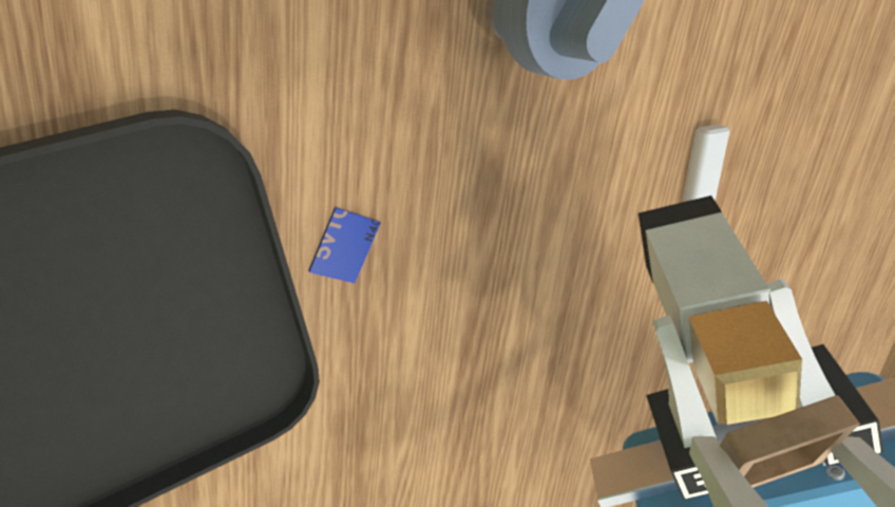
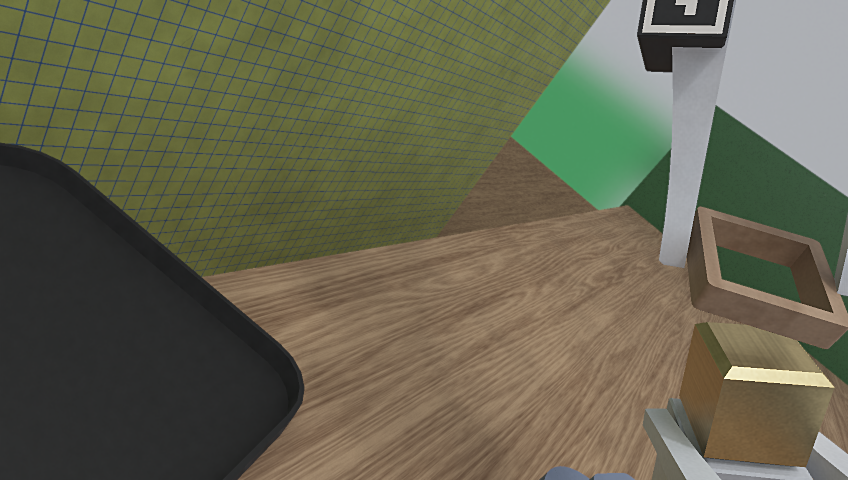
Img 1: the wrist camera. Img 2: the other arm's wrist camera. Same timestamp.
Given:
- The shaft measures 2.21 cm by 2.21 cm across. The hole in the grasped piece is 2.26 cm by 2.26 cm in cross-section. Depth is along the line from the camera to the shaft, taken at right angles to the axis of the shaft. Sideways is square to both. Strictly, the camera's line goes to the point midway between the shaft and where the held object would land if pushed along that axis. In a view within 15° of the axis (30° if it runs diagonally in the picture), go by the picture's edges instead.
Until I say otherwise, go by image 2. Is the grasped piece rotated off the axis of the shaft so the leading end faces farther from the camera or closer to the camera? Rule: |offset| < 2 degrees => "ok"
Farther
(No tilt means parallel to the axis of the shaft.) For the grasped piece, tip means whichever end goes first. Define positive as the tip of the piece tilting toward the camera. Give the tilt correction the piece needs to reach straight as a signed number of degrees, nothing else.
10
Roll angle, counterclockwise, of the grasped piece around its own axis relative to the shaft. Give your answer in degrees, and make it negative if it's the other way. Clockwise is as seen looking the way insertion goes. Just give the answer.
-7
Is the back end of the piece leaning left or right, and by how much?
Right, 18°
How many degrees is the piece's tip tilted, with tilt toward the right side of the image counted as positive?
-18°
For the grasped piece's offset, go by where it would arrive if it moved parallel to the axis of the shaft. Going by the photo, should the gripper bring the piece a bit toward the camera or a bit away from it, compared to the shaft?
A bit toward the camera, 2.1 mm.
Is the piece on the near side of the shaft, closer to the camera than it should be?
No
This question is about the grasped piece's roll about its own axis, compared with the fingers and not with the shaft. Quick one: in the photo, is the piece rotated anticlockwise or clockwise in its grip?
It's rotated anticlockwise in its grip.
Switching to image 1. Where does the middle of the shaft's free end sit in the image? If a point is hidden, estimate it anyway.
(760, 399)
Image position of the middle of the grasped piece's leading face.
(766, 435)
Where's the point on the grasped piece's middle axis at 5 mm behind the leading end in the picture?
(778, 454)
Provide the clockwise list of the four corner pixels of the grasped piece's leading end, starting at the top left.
(725, 432), (839, 393), (801, 437), (703, 472)
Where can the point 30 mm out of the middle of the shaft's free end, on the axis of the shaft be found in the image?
(812, 502)
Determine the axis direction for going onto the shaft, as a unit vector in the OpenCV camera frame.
[0.01, -0.62, 0.79]
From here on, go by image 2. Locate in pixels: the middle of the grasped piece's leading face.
(749, 284)
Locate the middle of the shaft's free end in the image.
(760, 345)
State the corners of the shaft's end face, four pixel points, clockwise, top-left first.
(707, 322), (786, 327), (822, 373), (732, 366)
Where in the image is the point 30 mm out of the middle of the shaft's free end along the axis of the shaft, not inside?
(794, 225)
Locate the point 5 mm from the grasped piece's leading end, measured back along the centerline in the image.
(761, 268)
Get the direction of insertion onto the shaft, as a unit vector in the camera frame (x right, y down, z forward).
[0.01, 0.91, 0.41]
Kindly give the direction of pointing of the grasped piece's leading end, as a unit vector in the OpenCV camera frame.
[-0.15, 0.73, 0.66]
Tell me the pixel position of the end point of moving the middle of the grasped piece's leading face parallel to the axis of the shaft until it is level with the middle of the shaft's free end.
(736, 334)
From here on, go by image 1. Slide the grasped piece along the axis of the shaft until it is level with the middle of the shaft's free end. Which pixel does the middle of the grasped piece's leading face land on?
(745, 392)
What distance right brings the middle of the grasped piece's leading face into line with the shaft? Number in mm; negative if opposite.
+2.7
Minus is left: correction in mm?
2.7 mm
